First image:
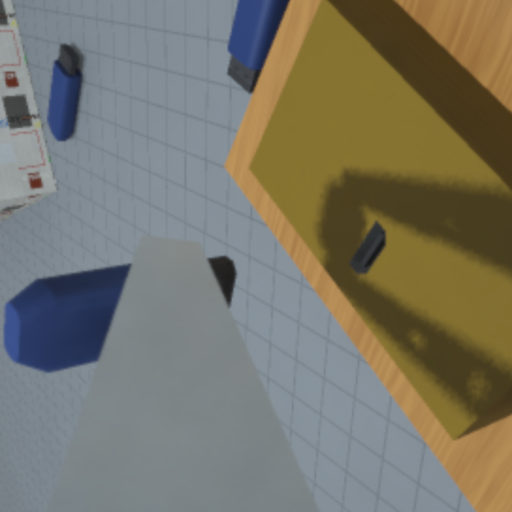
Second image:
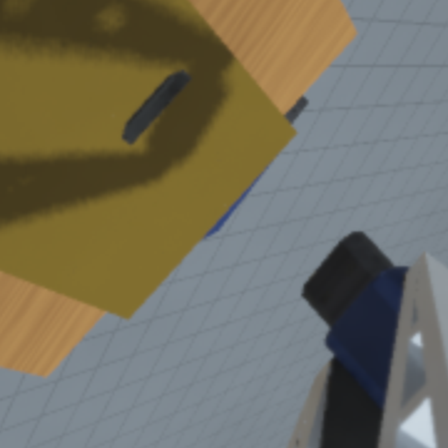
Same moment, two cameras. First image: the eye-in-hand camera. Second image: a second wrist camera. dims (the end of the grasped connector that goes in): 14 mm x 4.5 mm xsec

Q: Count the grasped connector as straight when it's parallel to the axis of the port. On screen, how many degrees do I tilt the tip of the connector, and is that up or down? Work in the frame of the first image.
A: 2.7°, up
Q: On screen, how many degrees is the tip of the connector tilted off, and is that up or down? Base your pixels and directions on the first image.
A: 2.7°, down
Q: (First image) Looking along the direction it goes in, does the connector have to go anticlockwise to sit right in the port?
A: No
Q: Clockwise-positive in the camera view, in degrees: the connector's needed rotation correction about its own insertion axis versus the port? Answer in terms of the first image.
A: 21.3°
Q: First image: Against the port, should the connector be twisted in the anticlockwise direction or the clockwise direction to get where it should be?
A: clockwise
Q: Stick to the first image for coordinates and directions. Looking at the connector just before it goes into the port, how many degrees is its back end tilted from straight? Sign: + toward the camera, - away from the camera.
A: +4.6°
